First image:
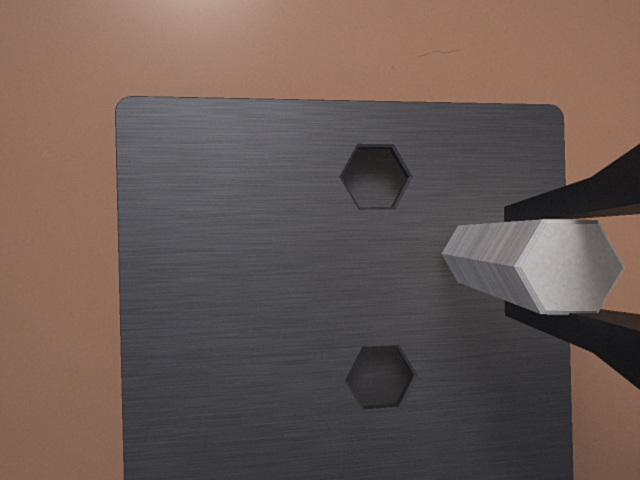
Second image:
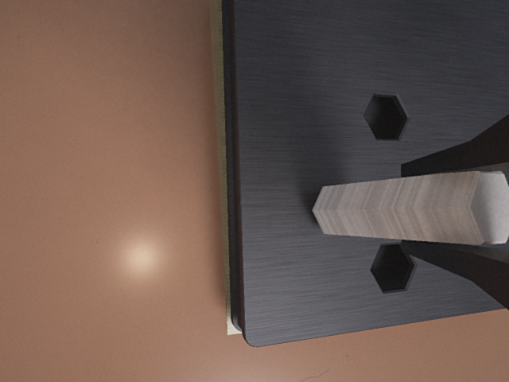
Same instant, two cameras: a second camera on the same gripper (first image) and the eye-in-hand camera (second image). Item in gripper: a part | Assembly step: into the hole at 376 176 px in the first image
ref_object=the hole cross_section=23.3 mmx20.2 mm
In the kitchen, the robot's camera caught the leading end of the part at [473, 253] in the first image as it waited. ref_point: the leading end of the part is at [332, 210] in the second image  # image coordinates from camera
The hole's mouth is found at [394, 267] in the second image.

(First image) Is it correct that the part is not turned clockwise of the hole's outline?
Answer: No

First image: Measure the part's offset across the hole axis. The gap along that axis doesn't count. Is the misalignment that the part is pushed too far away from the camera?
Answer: Yes

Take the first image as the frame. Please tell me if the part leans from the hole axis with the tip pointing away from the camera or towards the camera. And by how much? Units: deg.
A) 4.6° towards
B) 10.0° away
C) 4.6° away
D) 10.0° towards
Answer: B

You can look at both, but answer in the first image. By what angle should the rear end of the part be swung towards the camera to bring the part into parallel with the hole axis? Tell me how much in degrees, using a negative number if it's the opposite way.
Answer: -10.0
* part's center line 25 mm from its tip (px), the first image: [500, 257]
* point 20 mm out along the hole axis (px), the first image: [394, 166]
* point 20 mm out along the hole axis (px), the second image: [428, 275]
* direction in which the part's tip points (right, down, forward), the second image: [-0.46, 0.06, 0.89]
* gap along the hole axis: 3.9 mm
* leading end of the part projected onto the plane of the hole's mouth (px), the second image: [328, 210]
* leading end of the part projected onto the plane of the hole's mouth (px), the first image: [467, 253]

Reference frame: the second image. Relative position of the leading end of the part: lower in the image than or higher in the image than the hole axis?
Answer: higher

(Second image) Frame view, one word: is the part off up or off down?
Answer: up
